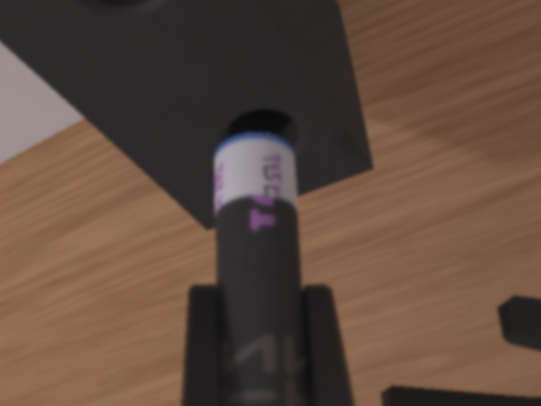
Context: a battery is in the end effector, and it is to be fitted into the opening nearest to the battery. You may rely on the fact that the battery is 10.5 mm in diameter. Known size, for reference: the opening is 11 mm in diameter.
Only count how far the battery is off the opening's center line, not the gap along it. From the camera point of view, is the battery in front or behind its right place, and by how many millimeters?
In front, 7.7 mm
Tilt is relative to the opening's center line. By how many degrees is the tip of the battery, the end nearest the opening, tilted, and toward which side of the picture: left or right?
2° to the right
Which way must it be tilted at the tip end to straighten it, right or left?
left
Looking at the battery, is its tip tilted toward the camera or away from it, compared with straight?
toward
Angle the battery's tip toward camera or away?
away
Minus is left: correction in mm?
1.5 mm
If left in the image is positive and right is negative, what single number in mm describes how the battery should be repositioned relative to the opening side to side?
-1.5 mm
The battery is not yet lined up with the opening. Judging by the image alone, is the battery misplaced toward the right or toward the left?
Toward the left
